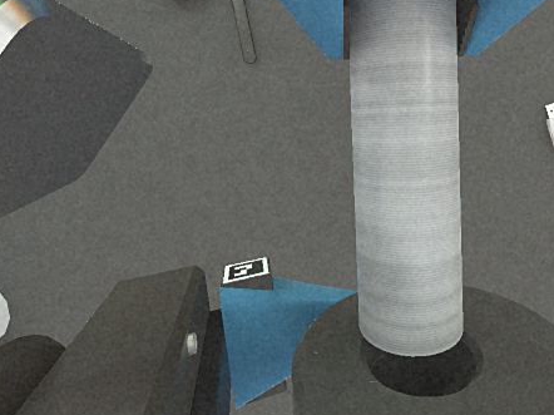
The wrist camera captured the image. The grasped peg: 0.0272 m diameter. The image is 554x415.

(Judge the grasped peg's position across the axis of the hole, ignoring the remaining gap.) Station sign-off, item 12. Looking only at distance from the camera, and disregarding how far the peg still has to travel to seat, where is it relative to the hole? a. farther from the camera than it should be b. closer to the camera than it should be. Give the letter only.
a
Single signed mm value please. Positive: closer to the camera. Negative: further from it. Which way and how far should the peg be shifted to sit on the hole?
4.1
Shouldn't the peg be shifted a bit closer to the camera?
Yes
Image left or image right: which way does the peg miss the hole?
Image left
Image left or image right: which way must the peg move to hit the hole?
Image right
